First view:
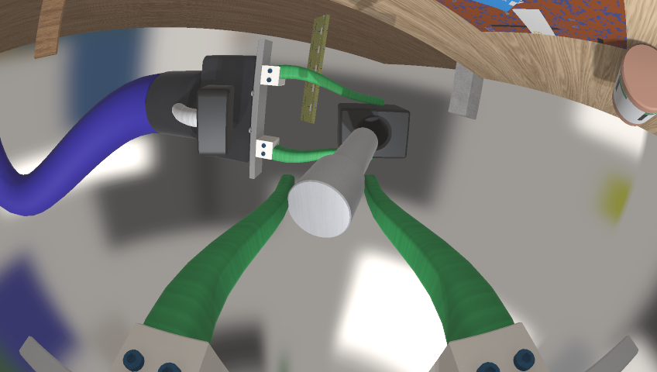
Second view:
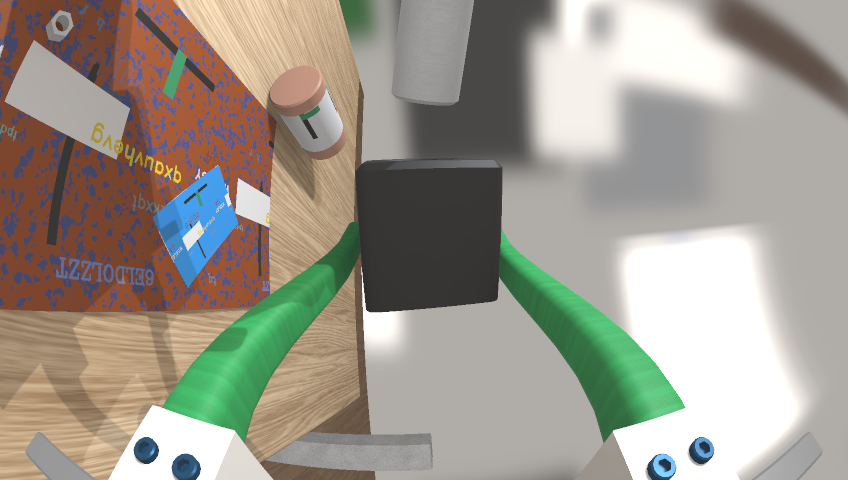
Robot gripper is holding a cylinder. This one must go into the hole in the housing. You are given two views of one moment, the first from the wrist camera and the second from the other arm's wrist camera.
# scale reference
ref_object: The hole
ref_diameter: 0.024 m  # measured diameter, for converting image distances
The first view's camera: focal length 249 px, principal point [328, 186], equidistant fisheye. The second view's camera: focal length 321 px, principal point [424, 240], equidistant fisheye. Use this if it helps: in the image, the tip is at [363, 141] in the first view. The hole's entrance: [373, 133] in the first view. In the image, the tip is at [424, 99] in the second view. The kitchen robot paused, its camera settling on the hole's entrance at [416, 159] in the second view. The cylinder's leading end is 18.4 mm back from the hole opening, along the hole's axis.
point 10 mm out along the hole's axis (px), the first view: [376, 136]
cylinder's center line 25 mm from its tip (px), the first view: [355, 154]
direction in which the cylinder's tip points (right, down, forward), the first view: [0.33, -0.48, 0.81]
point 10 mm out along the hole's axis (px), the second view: [415, 129]
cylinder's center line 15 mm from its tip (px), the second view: [430, 50]
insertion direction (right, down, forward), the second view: [0.02, 0.96, 0.27]
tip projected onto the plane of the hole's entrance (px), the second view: [426, 159]
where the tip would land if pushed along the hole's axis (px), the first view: [360, 135]

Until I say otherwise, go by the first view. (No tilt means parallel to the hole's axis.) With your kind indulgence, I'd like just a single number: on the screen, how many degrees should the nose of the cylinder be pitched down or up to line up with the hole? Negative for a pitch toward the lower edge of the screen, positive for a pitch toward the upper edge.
-5°

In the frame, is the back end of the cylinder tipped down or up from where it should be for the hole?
down

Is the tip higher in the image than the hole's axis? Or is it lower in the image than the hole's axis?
lower

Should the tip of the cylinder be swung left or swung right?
It should be swung left.

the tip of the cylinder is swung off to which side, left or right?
right

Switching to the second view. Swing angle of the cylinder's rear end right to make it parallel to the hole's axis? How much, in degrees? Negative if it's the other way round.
-8

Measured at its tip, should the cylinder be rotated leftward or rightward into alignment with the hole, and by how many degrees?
Rightward, 8°

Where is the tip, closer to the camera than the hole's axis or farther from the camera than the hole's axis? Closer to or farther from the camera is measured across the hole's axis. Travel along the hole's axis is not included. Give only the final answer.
closer
